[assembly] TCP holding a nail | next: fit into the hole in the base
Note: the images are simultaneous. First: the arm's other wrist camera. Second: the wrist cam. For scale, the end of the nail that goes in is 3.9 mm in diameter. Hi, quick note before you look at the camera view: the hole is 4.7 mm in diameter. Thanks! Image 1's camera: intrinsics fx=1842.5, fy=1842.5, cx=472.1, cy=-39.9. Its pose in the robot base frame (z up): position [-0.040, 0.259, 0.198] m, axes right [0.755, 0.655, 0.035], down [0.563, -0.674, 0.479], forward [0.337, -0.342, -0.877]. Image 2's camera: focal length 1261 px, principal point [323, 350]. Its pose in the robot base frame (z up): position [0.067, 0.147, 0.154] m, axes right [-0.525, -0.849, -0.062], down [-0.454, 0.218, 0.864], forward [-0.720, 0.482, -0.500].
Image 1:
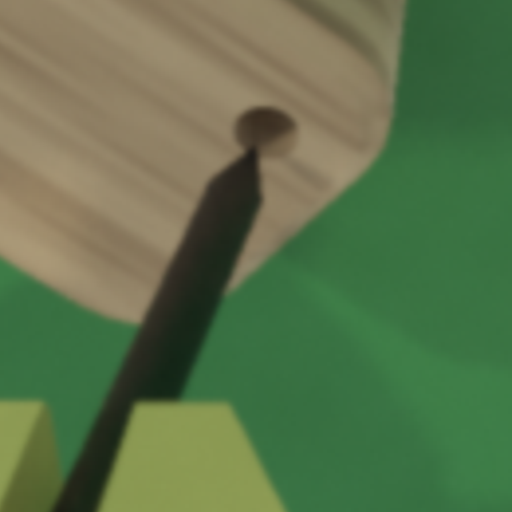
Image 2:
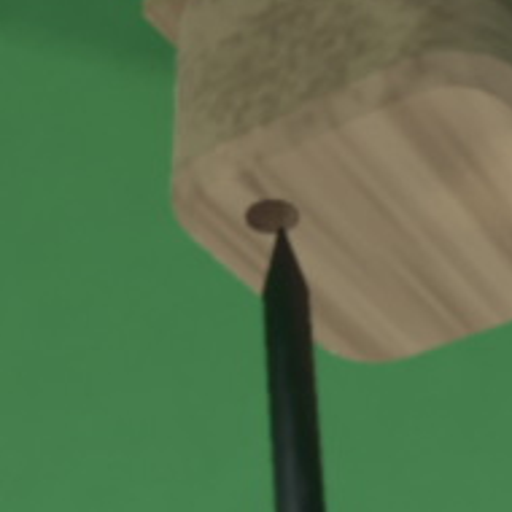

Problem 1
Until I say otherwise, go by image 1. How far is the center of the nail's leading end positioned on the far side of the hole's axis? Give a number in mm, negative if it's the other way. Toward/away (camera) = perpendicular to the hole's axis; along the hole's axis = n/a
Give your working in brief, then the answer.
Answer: Image 1: tip at [254, 149], hole at [266, 132]
Image 2: tip at [281, 228], hole at [272, 216]
Let g be the gap along the axis, d the offset away from image 1's camera, and s the offset to the right in image 1
s ≈ -0.6 mm
In image 1 it looks 1.3 mm out along the axis: 0.64 g + 0.77 d = 1.3
In image 2 it looks 1.0 mm out along the axis: 0.77 g - 0.56 d - 0.31 s = 1.0
Solving: g = 1.4 mm, d = 0.5 mm
So: 0.5
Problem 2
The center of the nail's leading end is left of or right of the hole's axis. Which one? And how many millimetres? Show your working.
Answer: Tip at [254, 149], hole at [266, 132]
Gap along the axis ≈ 1.4 mm
Pushed straight in, it lands at [257, 136]
Its miss has a component of 8.2 px left
Scale that way ≈ 14.63 px/mm
Offset = 8.2 / 14.63 = 0.6 mm
So: 0.6 mm left
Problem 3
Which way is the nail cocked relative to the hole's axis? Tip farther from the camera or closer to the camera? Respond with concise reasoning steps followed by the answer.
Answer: If it were straight, the nail would be seen about 40° from end-on
It's seen about 34° from end-on
Its tail end leans 40 - 34 = 6° closer to the camera, so its tip points farther from the camera
So: farther
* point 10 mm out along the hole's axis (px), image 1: [246, 231]
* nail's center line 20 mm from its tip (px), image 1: [175, 326]
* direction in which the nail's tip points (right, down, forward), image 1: [0.12, -0.42, 0.90]
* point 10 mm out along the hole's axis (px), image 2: [273, 315]
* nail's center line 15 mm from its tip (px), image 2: [292, 396]
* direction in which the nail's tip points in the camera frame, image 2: [-0.07, -0.91, 0.41]
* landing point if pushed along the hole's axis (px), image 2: [281, 215]
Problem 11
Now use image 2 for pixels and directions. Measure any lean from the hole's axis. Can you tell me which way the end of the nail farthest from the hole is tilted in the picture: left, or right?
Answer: Right
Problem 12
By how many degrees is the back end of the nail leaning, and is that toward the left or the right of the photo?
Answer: 2°, toward the right.
